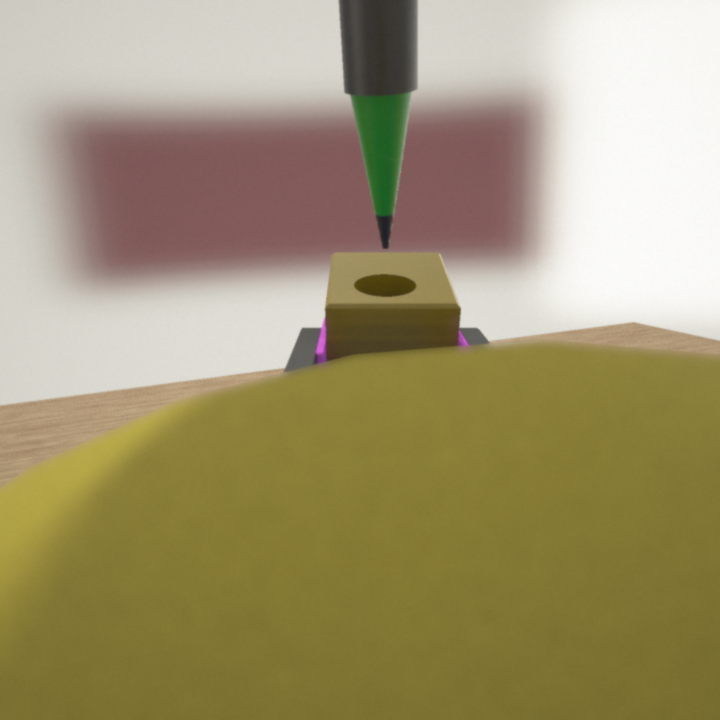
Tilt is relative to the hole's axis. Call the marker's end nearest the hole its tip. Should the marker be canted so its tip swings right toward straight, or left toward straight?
Left
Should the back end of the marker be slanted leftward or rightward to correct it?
It should be slanted rightward.
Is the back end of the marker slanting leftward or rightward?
It slants leftward.
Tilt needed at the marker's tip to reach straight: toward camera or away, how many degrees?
Toward, 5°
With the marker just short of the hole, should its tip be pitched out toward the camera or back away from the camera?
Out toward the camera
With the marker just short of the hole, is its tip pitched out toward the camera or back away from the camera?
Back away from the camera
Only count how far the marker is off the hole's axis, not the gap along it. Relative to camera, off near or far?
Near
